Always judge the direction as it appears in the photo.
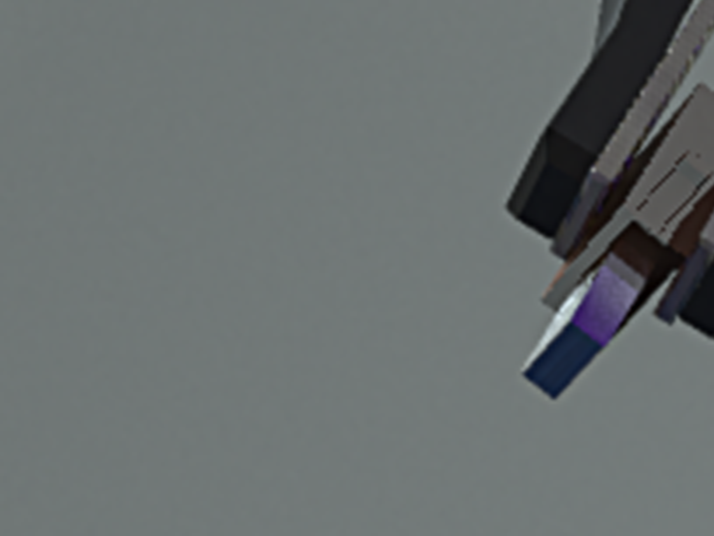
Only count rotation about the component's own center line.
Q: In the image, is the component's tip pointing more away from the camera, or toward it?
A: toward
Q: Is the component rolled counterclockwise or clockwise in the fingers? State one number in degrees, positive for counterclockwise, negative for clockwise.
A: -9
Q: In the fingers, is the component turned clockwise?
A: yes
